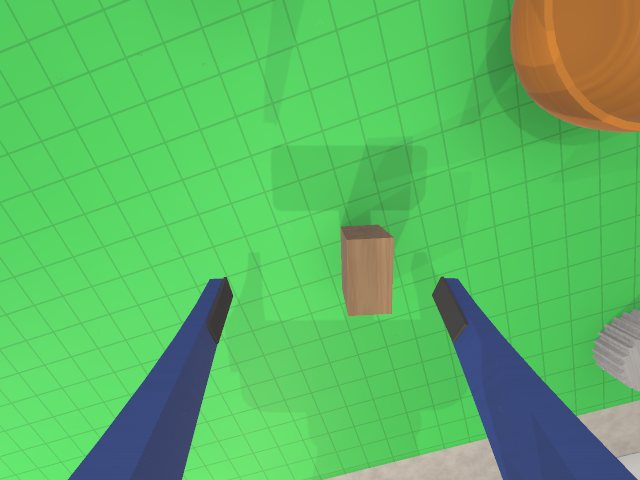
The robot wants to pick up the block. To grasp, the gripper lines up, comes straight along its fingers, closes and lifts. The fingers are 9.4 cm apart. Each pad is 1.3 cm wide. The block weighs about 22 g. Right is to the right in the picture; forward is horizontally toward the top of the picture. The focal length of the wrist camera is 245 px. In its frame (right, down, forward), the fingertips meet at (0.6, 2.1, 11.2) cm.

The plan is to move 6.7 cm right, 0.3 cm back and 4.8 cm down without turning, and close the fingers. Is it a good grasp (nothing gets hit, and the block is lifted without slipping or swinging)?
No

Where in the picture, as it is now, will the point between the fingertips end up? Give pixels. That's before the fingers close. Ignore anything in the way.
(431, 257)

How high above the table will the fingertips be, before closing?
0.6 cm

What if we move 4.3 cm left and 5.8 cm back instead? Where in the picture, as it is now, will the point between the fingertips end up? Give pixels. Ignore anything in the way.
(248, 389)

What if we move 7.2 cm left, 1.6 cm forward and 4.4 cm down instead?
(210, 230)

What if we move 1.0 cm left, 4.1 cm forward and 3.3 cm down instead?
(312, 189)

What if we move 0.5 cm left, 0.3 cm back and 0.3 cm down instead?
(323, 289)
